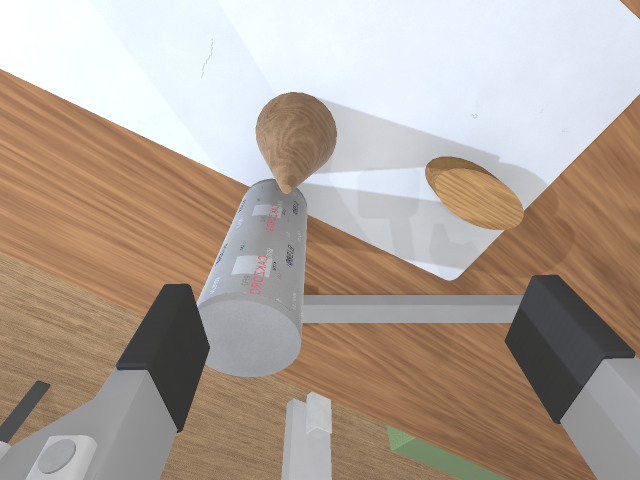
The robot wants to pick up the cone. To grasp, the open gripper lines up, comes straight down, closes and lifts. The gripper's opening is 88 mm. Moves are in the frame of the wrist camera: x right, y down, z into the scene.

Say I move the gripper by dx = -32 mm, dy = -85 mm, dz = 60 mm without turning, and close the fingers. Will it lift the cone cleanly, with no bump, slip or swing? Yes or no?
No

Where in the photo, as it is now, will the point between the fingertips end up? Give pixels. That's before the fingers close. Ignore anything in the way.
(275, 103)

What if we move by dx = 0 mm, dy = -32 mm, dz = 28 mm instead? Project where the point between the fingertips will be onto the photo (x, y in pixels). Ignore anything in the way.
(349, 210)

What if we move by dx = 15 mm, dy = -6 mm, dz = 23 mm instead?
(394, 282)

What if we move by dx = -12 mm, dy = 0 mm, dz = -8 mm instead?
(315, 321)

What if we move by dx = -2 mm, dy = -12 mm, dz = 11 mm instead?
(347, 269)

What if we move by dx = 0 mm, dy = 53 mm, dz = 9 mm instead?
(355, 478)

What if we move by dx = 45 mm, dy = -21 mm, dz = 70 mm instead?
(432, 240)

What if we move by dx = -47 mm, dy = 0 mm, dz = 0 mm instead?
(189, 314)

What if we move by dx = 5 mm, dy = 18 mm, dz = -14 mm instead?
(388, 403)
